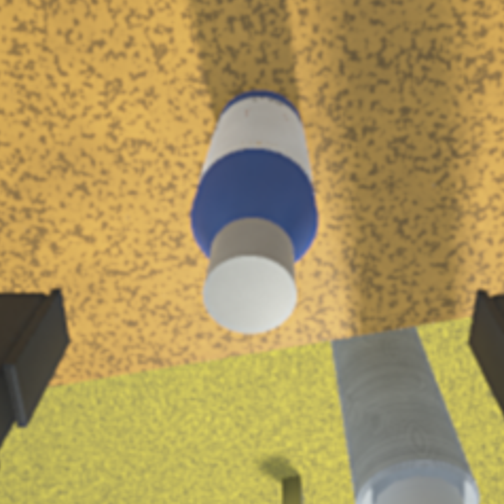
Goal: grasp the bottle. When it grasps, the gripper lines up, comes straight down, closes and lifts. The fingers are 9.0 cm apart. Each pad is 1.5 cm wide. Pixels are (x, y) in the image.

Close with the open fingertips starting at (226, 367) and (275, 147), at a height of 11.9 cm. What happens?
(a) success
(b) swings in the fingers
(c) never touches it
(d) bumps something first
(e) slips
a
